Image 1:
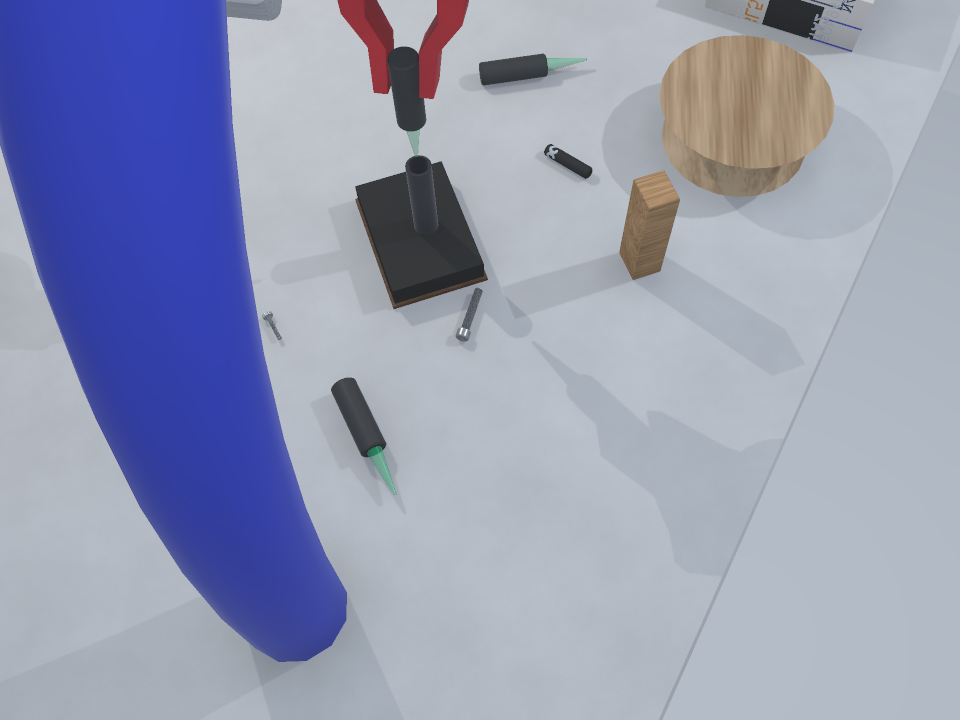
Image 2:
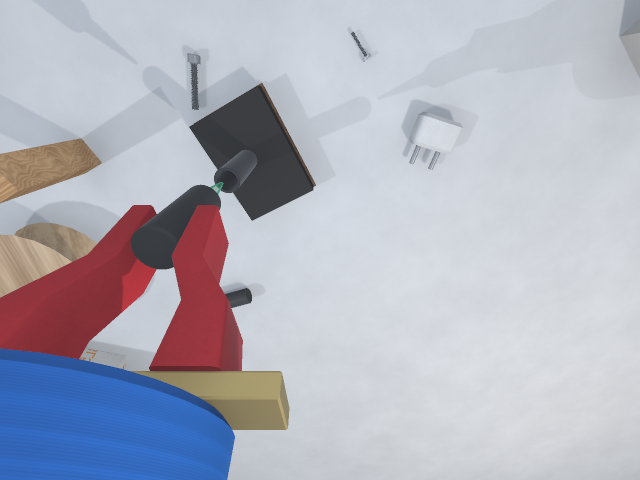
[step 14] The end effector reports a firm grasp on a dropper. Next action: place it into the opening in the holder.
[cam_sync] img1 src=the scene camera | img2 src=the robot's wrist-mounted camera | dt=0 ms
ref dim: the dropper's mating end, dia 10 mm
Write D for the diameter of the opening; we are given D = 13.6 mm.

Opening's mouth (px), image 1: [418, 165]
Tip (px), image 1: [416, 155]
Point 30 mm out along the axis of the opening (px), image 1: [414, 134]
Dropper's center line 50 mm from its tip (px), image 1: [408, 100]
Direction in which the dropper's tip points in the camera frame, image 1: [0.03, 0.45, 0.89]
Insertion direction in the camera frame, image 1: [0.02, 0.44, 0.90]
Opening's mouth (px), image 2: [226, 180]
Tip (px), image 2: [221, 183]
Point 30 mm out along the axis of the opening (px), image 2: [212, 195]
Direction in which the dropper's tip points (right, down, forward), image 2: [-0.03, -0.45, 0.89]
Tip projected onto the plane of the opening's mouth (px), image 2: [226, 178]
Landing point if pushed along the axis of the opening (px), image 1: [418, 167]
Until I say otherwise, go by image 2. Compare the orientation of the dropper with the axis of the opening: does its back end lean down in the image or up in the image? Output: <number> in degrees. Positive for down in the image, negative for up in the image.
0
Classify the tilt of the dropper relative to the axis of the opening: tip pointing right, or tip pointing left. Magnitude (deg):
0 degrees
